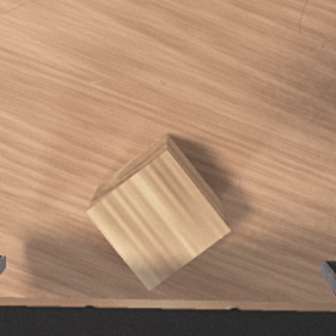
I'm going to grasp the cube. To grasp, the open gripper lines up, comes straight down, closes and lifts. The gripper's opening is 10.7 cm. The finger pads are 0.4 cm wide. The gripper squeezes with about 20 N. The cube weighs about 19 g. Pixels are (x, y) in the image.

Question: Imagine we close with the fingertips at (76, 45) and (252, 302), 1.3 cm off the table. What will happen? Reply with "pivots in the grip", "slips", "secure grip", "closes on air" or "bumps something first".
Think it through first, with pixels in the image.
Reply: Way in: clear.
The fingers overlap it by 1.9 cm from their tips.
Width at the pads: 3.1 cm
Once gripped, the pads press on it about 5° from head-on.
Weight: about 19 g
Center of mass: (158, 205), 0.7 cm horizontally from the middle of where it's gripped
The pads can hold that.
Answer: secure grip
